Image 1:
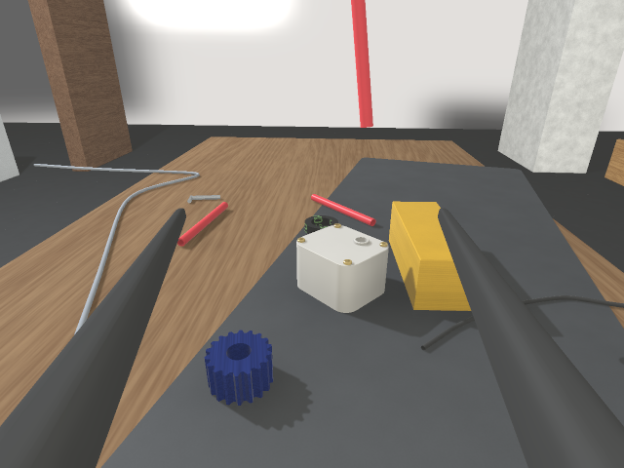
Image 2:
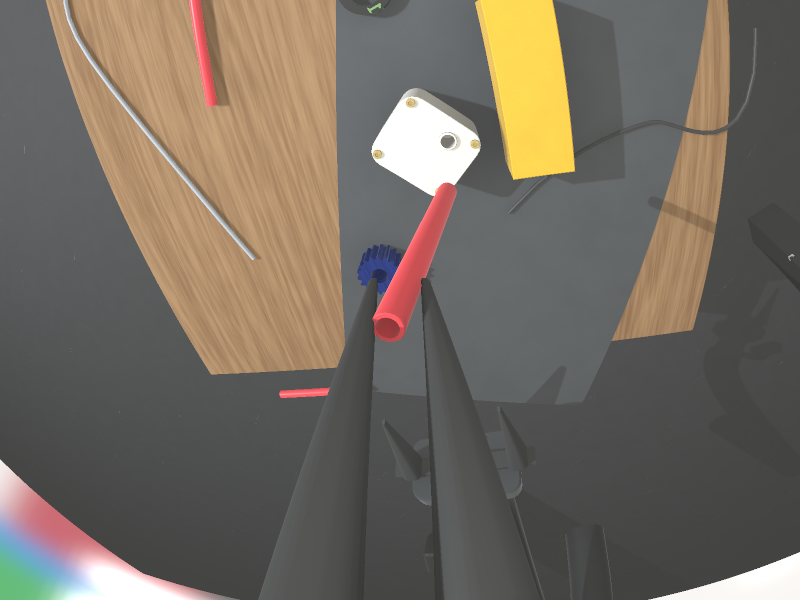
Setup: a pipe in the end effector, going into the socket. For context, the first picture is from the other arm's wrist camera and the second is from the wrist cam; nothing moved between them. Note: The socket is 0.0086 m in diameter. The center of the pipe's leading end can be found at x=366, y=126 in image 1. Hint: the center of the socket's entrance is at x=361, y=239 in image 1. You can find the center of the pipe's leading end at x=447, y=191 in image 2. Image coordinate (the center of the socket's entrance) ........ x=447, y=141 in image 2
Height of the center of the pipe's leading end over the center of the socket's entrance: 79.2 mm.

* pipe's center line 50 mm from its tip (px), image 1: x=360, y=39
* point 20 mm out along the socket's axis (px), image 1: x=363, y=213
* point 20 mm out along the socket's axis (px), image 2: x=448, y=151
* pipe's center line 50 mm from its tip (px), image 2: x=426, y=239
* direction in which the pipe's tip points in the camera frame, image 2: [0.23, -0.54, 0.81]
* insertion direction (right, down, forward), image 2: [0.09, -0.60, 0.79]
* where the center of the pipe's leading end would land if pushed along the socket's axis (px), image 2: x=446, y=142
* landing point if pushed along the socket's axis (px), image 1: x=360, y=239

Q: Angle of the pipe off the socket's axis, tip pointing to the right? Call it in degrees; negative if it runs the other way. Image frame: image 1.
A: 8

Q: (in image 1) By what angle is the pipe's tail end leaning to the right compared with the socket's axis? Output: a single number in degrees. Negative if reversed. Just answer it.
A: -8

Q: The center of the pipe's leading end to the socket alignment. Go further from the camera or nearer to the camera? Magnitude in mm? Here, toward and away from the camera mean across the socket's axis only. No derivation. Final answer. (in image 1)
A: further, 0.6 mm
